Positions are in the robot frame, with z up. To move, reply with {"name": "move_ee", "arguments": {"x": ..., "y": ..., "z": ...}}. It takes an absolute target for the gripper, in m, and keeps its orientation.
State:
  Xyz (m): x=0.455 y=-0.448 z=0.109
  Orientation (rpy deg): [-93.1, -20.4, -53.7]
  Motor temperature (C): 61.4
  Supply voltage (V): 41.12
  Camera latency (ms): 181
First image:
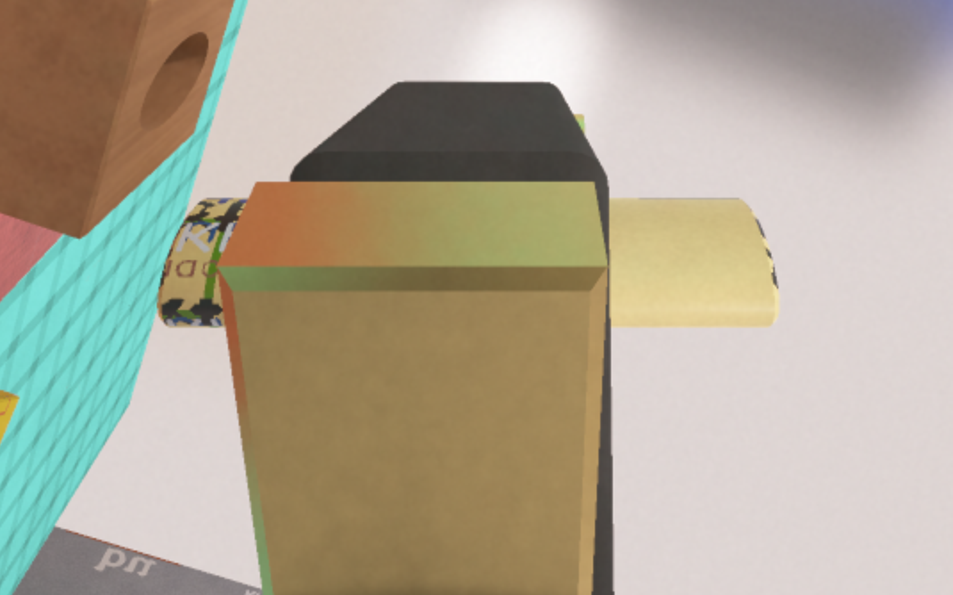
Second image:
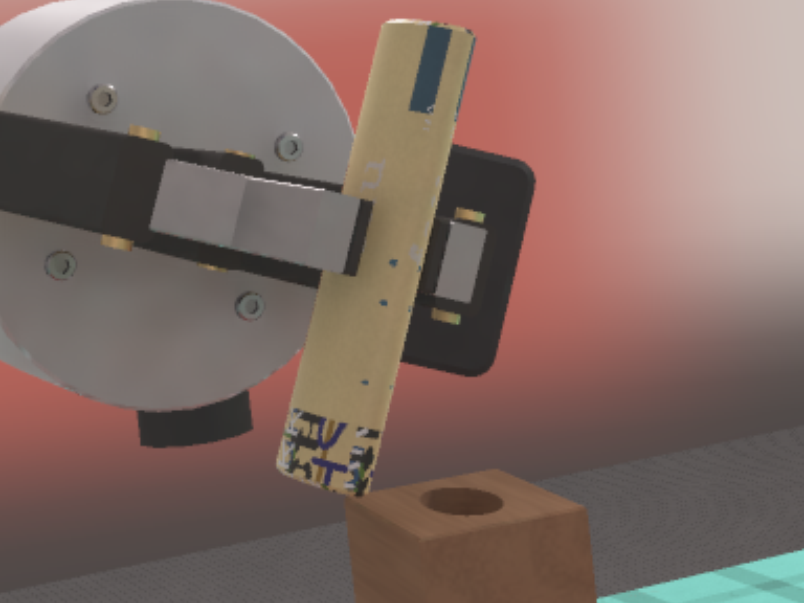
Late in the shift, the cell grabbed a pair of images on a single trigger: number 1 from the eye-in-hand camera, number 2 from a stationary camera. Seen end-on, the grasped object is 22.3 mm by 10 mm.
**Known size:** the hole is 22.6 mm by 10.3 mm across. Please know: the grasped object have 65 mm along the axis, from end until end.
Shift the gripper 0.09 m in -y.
{"name": "move_ee", "arguments": {"x": 0.455, "y": -0.538, "z": 0.109}}
